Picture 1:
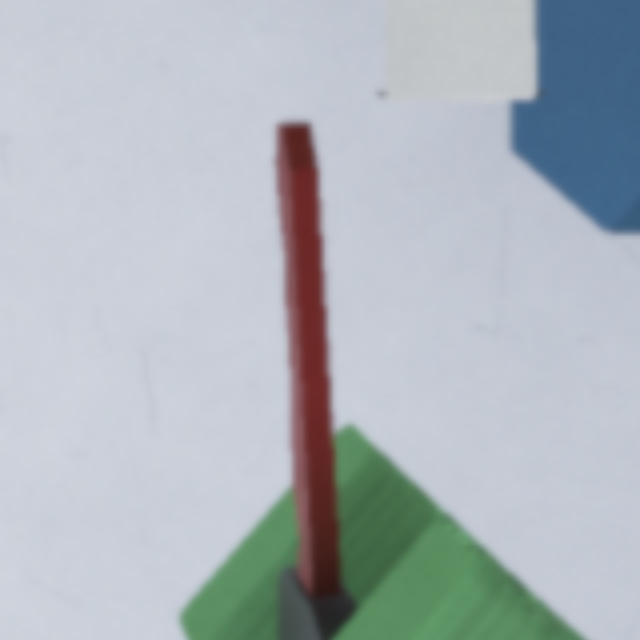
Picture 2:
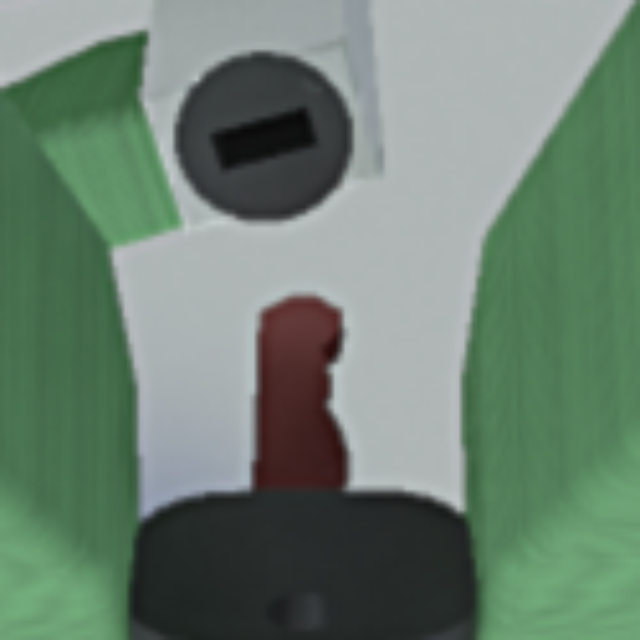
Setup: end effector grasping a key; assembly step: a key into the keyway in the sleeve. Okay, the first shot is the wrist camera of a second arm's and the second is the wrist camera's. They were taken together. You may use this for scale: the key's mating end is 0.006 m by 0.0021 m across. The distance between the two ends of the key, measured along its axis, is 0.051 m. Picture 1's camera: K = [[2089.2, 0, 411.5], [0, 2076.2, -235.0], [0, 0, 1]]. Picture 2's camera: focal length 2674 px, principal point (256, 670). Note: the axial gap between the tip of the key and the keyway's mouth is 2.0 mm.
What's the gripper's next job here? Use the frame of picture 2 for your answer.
Tilt the key's tail end 3 degrees away from the camera, pivoting on its tip. Roll it 15 degrees counterclockwise, as seen from its tail end. Shift the key 2.6 mm left and 11.5 mm towards the camera. Then push it straight in.
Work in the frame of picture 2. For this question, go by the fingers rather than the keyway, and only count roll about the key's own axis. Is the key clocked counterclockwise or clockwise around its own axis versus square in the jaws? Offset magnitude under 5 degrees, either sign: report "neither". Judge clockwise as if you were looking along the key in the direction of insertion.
neither
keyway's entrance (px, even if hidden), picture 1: (460, 93)
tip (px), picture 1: (293, 122)
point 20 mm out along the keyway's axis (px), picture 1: (463, 379)
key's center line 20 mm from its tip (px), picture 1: (309, 409)
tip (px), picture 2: (303, 309)
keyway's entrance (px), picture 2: (264, 139)
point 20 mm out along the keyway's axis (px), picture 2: (261, 260)
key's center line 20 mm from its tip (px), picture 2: (303, 429)
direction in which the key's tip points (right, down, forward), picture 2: [0.02, -0.49, 0.87]
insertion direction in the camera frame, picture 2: [0.01, -0.53, 0.85]
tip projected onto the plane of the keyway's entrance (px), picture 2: (303, 297)
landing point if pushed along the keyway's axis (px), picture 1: (293, 94)
